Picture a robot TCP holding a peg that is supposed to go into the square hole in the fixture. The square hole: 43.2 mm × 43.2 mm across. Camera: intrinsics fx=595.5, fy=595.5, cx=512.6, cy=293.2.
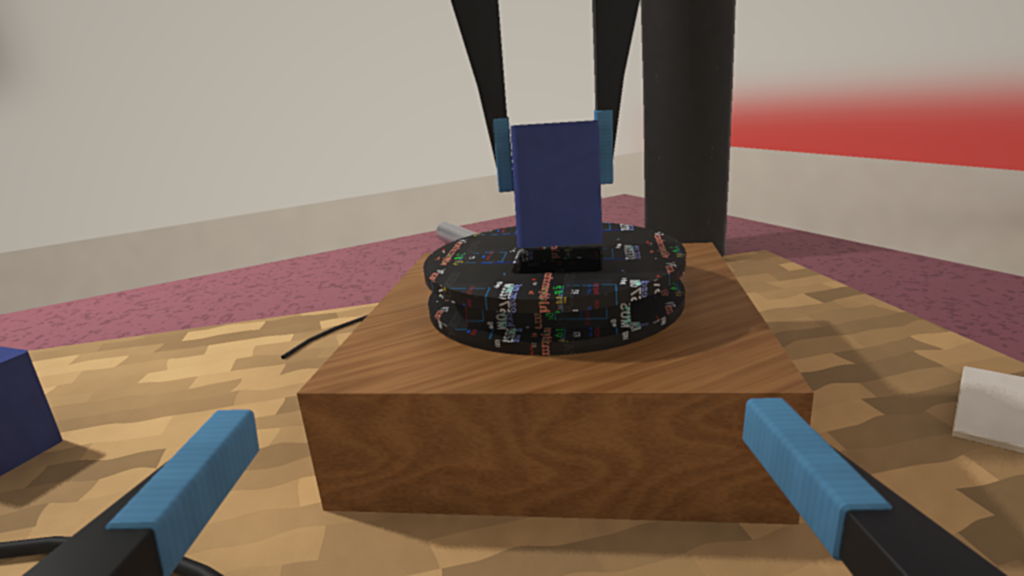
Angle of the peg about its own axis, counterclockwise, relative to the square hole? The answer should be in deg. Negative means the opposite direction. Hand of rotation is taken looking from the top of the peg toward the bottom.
8
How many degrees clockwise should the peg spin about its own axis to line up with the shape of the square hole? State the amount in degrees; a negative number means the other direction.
8
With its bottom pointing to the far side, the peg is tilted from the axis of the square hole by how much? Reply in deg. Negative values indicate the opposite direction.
-11
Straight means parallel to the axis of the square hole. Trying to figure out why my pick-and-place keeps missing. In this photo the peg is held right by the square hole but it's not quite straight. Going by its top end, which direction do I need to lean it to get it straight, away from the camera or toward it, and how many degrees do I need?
Toward the camera, 11°
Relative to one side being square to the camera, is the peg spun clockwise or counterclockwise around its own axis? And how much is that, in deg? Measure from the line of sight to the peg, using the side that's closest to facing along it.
counterclockwise, 4 deg
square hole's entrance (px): [559, 259]
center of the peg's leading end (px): [557, 242]
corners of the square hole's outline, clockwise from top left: [522, 248], [600, 246], [601, 271], [512, 273]
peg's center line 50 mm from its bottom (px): [552, 142]
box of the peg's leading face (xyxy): [517, 237, 603, 248]
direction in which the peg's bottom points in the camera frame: [0.06, 0.99, 0.16]
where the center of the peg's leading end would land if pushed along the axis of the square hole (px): [558, 258]
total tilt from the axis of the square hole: 11 deg
